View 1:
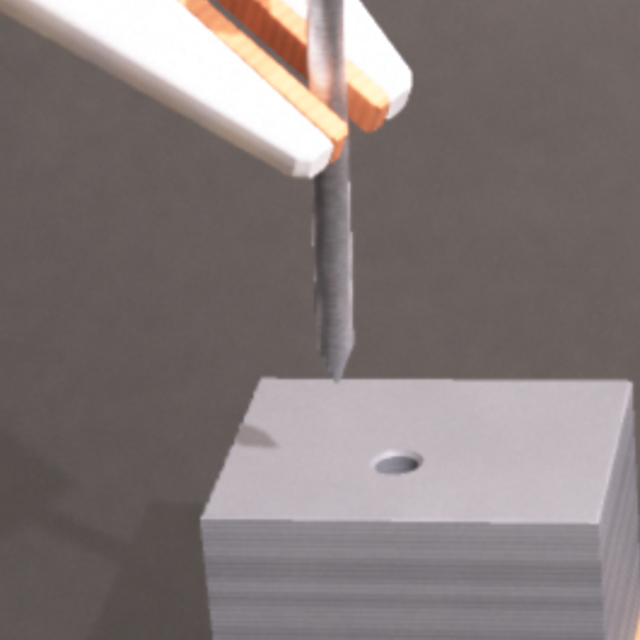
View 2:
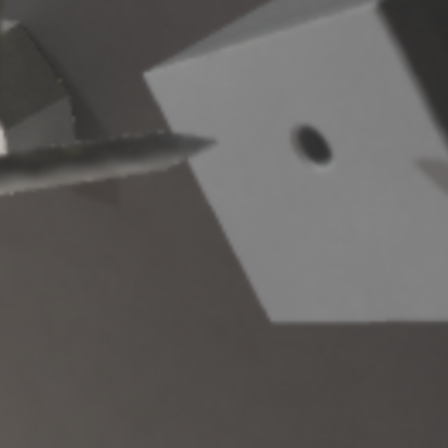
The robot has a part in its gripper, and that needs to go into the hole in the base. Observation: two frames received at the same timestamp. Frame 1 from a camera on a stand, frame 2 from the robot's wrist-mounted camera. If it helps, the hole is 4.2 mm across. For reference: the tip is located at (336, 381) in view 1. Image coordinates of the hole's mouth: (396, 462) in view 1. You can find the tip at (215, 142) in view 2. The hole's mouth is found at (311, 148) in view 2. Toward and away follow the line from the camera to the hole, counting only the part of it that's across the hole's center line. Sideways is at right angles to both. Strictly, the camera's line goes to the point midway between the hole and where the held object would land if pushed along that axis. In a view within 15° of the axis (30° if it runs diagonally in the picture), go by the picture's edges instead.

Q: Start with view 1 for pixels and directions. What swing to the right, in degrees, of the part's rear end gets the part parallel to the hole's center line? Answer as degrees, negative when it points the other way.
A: -2
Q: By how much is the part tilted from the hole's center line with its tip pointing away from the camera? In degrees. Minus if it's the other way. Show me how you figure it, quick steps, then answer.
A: If it were straight, the part would be seen about 64° from end-on
It's seen about 44° from end-on
Its rear end leans 64 - 44 = 20° nearer to the camera, so its tip points further from the camera
So: 20
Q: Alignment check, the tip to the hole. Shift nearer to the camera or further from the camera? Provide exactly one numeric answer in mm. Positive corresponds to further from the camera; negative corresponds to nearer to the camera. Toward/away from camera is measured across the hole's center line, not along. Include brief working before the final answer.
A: View 1: tip at (336, 381), hole at (396, 462)
View 2: tip at (215, 142), hole at (311, 148)
Let g be the gap along the axis, d the offset away from view 1's camera, and s the offset to the right in view 1
s ≈ -5.0 mm
In view 1 it looks 7.9 mm out along the axis: 0.89 g + 0.45 d = 7.9
In view 2 it looks -4.8 mm across the axis (down is positive): 1.0 d - 0.03 s = -4.8
Solving: g = 11.4 mm, d = -5.0 mm
So: 5.0
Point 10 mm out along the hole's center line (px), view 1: (388, 368)
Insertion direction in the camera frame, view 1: [0.06, 0.88, 0.48]
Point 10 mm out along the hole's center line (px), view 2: (232, 197)
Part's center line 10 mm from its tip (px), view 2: (110, 157)
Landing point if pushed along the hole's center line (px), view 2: (308, 85)
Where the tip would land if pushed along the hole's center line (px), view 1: (345, 490)
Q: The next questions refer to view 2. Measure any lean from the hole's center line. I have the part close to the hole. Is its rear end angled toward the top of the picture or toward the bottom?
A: Top
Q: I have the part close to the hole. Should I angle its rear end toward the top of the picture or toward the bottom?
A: Bottom
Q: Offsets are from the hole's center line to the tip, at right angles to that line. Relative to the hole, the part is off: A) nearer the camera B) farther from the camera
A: A
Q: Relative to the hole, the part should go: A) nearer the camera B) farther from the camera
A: B
